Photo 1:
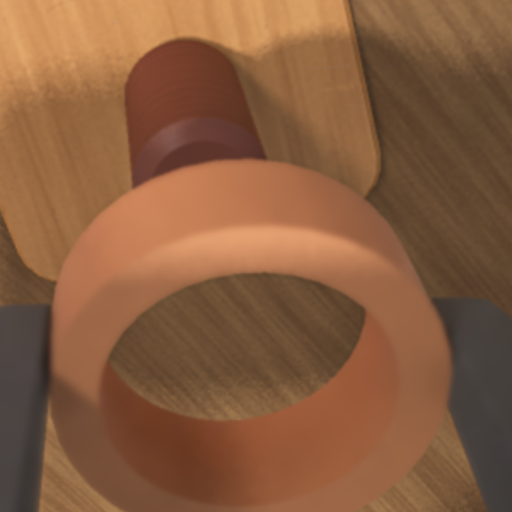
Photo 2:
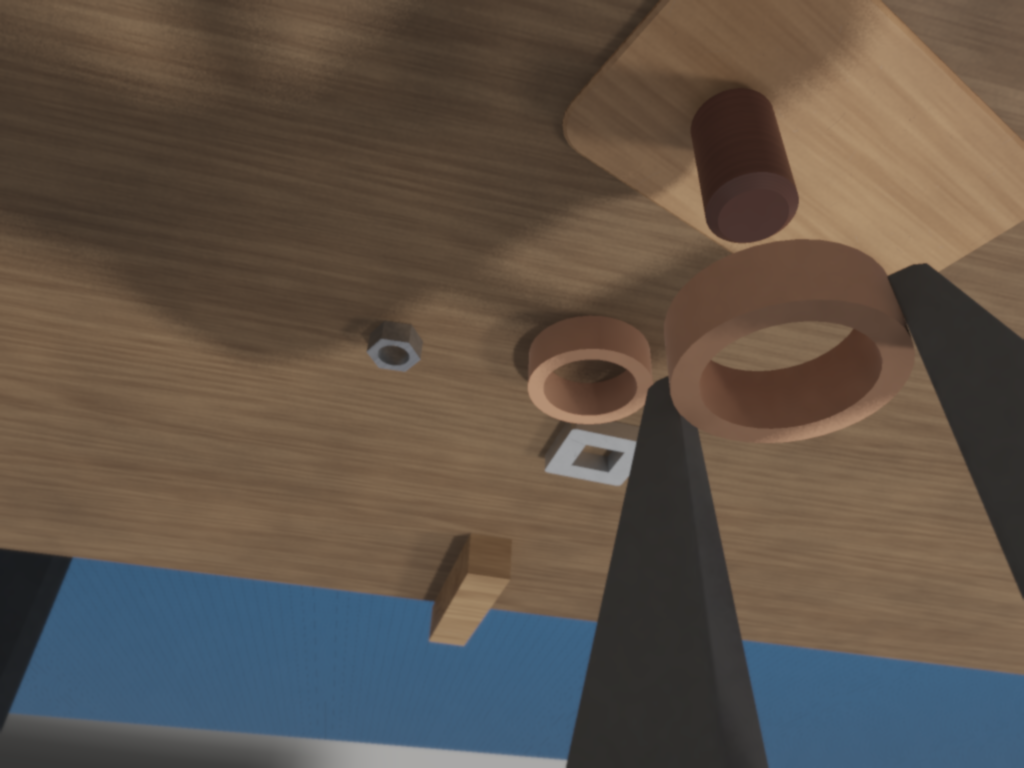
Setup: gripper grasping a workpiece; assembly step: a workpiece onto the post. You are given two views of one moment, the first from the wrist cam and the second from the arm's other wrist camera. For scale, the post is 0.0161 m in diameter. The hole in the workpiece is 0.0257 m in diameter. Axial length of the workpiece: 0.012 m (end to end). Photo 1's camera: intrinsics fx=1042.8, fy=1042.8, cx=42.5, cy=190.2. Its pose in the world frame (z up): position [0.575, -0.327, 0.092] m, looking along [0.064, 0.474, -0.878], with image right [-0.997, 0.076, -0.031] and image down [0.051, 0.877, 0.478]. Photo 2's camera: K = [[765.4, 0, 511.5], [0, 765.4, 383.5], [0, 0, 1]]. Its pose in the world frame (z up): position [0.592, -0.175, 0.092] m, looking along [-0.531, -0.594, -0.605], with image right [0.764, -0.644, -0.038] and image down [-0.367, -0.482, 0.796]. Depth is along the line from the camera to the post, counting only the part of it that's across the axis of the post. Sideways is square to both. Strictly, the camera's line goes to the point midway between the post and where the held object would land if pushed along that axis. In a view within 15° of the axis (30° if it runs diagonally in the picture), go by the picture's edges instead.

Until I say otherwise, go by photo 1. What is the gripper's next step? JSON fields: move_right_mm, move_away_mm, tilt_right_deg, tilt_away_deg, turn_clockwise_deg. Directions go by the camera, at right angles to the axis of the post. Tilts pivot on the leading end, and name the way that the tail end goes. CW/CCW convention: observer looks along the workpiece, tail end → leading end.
{"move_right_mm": 0.0, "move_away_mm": -0.7, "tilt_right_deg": 0, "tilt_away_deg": 0, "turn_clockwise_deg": 0}
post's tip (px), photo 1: (202, 187)
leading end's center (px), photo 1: (230, 317)
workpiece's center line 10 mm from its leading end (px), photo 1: (244, 383)
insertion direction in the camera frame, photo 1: [0.03, -0.48, 0.88]
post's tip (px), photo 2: (753, 216)
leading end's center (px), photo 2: (774, 320)
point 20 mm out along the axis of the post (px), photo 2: (772, 299)
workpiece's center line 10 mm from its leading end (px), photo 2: (785, 370)
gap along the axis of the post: 25 mm
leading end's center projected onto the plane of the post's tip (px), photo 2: (750, 214)
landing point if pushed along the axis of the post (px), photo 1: (203, 192)
